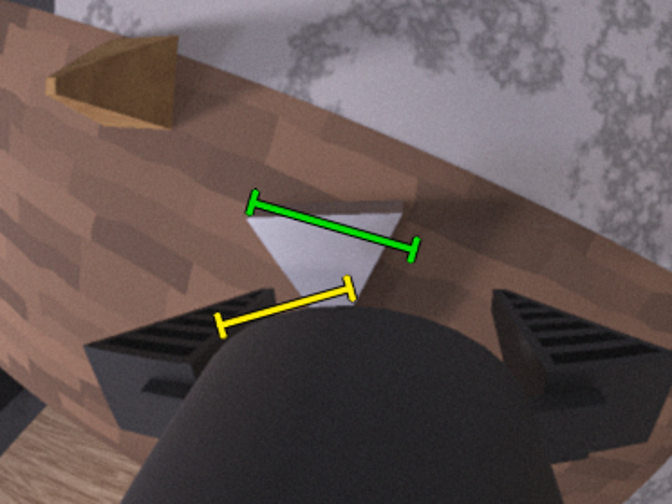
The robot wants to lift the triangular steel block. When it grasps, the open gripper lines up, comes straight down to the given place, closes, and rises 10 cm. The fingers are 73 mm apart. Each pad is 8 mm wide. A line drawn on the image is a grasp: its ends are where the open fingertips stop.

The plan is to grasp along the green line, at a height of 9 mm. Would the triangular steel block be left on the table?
No
